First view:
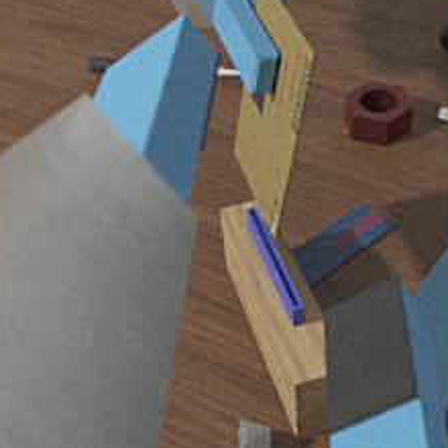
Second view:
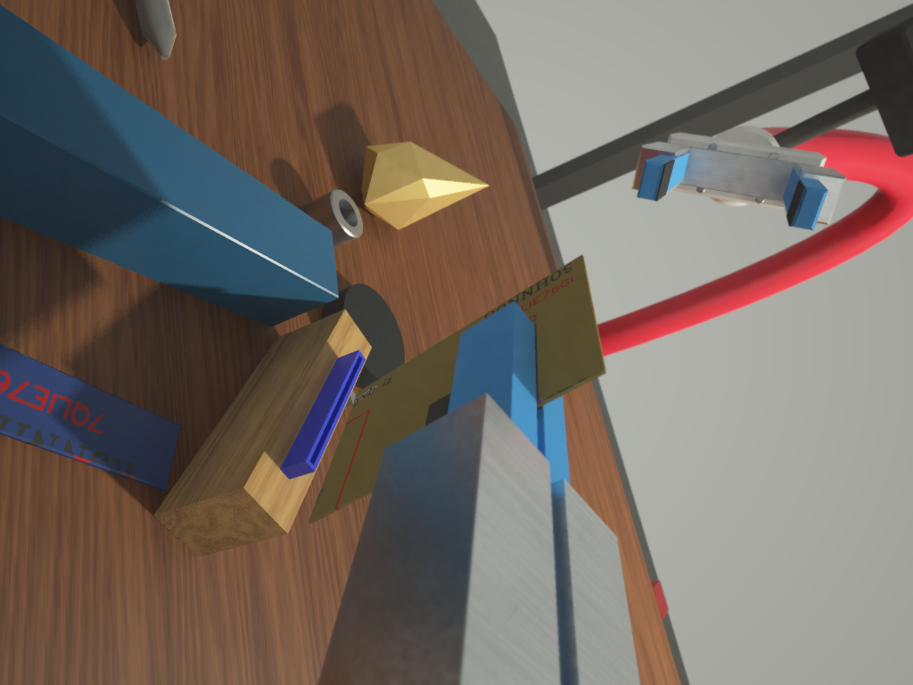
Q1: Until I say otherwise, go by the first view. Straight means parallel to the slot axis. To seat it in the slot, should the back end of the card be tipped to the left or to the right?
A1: left
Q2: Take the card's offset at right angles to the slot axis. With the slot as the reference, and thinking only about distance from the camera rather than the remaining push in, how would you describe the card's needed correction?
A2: Closer to the camera
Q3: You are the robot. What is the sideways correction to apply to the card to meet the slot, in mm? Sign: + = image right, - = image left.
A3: +6.1 mm
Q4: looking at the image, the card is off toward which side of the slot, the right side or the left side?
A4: the left side
